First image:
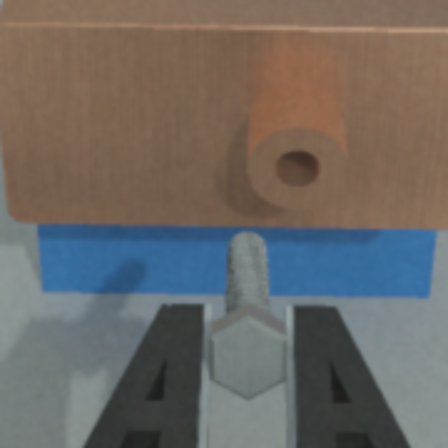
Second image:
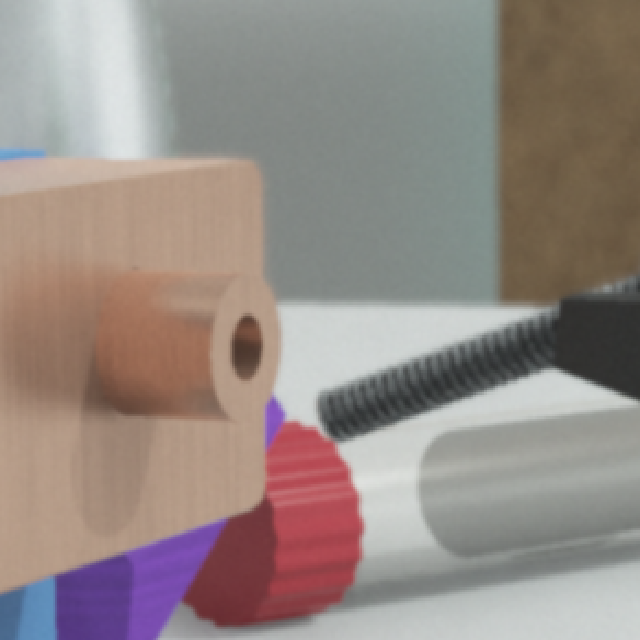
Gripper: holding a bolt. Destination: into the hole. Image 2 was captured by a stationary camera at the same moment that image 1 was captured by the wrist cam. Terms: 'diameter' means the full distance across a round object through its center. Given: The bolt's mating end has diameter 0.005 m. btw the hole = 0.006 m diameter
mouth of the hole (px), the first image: [297, 168]
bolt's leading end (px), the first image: [246, 249]
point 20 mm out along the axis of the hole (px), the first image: [302, 267]
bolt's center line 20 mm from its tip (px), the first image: [247, 305]
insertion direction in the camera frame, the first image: [0.00, -0.51, 0.86]
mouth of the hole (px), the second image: [246, 348]
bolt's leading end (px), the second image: [330, 417]
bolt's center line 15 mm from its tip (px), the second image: [486, 361]
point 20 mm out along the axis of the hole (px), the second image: [460, 358]
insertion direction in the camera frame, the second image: [-0.80, -0.05, 0.60]
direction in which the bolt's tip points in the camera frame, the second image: [-0.74, 0.31, 0.60]
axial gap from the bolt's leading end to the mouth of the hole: 11.2 mm
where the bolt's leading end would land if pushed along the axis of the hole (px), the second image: [211, 410]
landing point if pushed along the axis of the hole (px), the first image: [247, 196]

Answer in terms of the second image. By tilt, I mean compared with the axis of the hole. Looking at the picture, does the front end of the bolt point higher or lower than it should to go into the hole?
lower

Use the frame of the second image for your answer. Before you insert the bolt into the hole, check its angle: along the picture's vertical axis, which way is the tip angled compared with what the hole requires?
Down

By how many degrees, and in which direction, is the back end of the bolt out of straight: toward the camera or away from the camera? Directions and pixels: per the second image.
3°, toward the camera

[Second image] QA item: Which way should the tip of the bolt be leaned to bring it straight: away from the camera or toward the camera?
The tip should be leaned 3° toward the camera.

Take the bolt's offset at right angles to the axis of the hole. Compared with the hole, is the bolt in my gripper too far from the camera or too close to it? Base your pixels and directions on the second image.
It's too close to the camera.

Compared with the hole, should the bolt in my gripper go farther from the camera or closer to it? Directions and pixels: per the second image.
It should go farther from the camera.

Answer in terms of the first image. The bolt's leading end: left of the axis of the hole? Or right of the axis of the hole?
left
